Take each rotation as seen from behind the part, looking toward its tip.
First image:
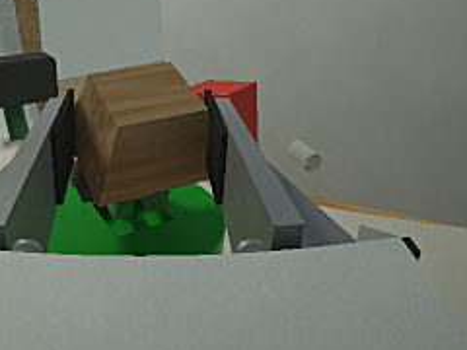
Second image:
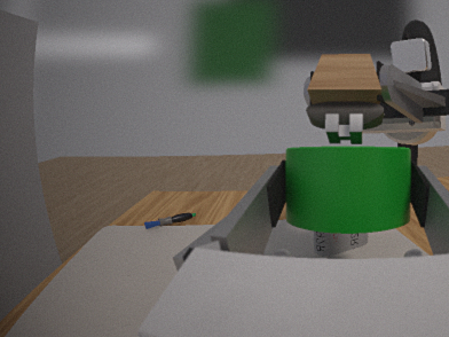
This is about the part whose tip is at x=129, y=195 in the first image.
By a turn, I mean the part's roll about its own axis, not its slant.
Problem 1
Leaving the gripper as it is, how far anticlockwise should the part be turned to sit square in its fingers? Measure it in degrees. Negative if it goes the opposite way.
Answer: -23

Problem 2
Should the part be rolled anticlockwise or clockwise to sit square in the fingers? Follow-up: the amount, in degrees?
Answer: clockwise, 23°

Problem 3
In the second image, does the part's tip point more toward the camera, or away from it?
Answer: toward
